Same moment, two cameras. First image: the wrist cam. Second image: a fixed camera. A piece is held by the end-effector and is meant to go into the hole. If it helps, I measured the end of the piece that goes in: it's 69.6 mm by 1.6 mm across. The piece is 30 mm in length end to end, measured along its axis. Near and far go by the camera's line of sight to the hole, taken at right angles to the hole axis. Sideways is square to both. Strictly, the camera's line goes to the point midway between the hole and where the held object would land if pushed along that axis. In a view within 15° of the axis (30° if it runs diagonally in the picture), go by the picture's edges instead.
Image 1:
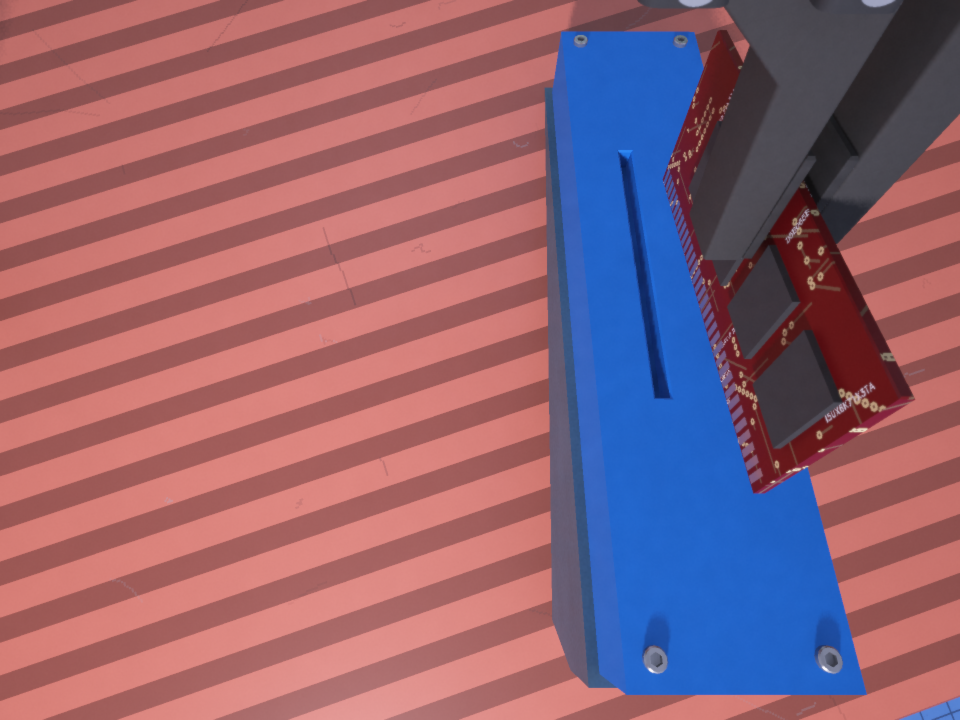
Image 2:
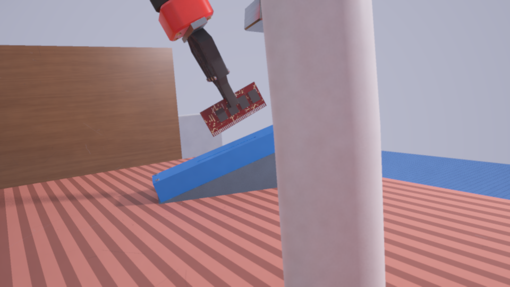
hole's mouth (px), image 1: [642, 259]
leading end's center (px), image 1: [702, 305]
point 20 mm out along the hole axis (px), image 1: [670, 204]
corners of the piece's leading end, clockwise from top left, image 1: [663, 184], [670, 184], [760, 484], [750, 484]
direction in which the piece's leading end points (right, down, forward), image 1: [0.00, 0.53, 0.85]
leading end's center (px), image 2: [240, 121]
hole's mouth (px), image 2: [226, 149]
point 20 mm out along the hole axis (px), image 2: [220, 132]
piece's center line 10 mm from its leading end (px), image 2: [236, 113]
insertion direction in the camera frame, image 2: [0.34, 0.92, 0.21]
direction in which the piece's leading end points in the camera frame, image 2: [0.46, 0.85, 0.25]
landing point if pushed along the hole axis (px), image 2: [247, 140]
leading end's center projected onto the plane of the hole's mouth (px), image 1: [661, 356]
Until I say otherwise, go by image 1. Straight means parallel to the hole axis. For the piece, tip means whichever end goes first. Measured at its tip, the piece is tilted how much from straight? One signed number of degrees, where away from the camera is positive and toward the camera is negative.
-7°
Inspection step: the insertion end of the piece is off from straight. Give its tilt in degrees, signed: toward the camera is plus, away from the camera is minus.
7°
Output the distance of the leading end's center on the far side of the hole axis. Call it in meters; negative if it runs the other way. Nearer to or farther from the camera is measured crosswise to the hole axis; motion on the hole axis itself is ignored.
-0.0209
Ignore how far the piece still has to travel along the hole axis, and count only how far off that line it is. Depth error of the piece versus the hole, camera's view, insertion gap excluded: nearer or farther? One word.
nearer
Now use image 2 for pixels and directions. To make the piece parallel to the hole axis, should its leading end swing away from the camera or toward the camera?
toward
